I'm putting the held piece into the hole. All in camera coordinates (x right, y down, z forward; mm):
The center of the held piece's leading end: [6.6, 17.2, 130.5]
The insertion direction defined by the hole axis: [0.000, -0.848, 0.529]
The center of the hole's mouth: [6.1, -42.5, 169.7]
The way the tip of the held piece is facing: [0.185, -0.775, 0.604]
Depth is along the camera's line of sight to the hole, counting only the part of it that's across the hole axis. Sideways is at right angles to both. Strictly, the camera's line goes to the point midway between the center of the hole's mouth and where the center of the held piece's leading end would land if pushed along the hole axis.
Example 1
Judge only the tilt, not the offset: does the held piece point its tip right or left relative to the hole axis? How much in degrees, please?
Right, 10°
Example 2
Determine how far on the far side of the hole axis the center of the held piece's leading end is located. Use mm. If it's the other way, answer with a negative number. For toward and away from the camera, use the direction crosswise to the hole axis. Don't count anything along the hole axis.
-2
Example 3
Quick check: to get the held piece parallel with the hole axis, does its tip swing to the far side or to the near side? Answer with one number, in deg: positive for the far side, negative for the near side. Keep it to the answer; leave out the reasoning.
-7
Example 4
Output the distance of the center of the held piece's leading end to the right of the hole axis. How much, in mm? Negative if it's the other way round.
+1
